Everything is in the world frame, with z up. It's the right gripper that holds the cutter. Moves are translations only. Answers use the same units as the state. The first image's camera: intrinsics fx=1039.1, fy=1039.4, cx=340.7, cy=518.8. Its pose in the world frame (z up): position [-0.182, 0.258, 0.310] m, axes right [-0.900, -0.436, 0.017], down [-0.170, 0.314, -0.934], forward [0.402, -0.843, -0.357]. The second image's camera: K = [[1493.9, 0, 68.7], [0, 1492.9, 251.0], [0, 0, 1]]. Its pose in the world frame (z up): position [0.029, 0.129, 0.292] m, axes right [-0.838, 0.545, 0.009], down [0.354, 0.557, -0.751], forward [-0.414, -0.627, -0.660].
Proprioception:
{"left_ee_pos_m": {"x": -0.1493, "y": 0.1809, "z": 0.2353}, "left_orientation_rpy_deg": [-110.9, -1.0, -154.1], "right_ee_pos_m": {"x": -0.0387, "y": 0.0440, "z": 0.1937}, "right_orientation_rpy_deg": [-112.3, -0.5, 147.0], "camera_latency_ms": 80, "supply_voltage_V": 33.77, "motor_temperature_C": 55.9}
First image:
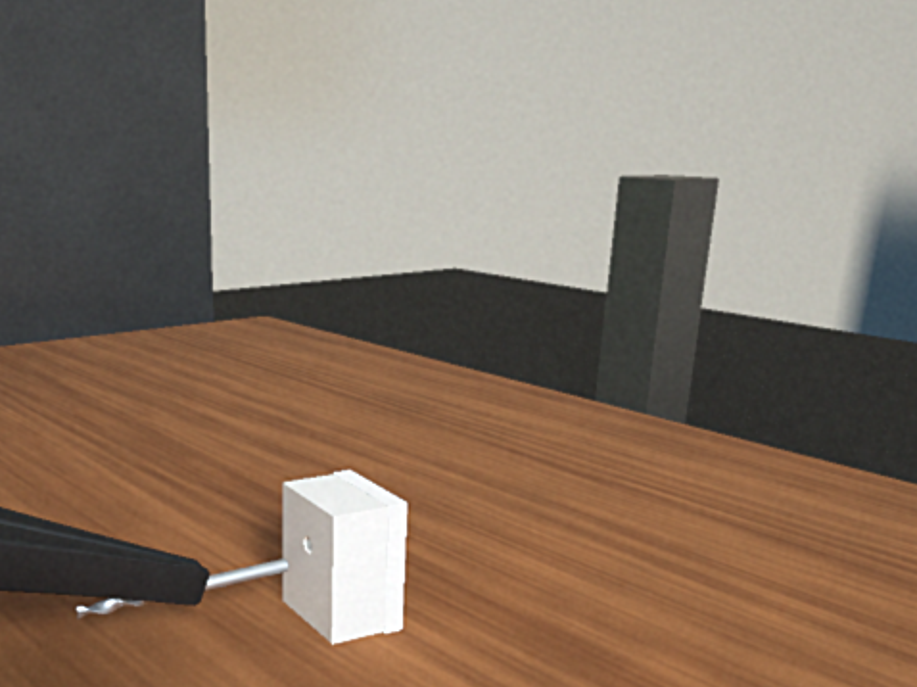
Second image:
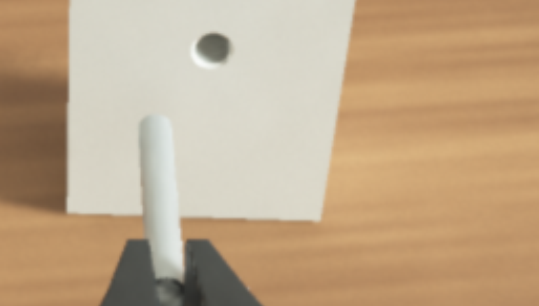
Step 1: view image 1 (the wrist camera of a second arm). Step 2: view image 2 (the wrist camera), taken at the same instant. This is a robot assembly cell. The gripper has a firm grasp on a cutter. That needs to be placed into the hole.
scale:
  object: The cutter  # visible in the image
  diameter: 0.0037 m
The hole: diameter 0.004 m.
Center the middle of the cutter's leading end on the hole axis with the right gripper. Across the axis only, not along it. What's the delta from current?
{"x": -0.0049, "y": 0.0035, "z": 0.0076}

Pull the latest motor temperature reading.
55.9 C
